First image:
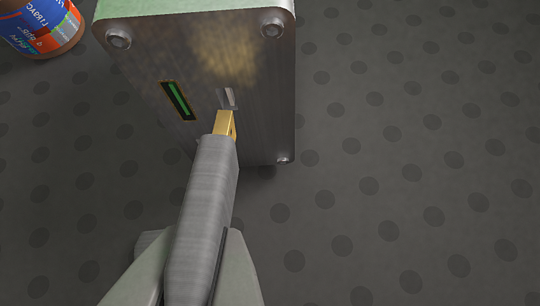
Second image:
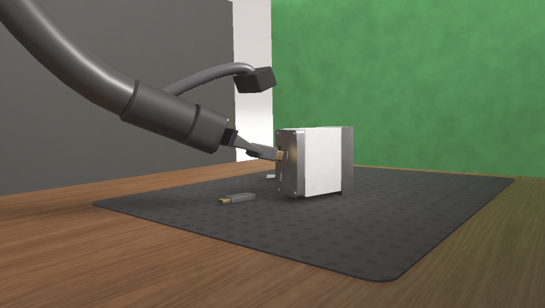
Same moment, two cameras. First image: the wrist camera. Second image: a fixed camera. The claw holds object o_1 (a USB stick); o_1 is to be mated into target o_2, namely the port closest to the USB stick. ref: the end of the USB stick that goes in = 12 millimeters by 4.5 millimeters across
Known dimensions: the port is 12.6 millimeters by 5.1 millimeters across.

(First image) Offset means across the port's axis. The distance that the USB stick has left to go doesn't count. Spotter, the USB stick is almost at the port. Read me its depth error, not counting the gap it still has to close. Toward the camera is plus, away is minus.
-1 mm

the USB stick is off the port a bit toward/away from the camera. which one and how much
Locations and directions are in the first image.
away, 1 mm

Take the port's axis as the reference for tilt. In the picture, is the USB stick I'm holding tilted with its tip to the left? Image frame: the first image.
No

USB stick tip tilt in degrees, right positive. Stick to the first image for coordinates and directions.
8

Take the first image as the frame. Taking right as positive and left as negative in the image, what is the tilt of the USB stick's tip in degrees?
8°

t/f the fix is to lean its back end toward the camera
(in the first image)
false

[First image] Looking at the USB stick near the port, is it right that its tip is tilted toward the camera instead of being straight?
No

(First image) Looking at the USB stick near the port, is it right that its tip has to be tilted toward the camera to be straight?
Yes
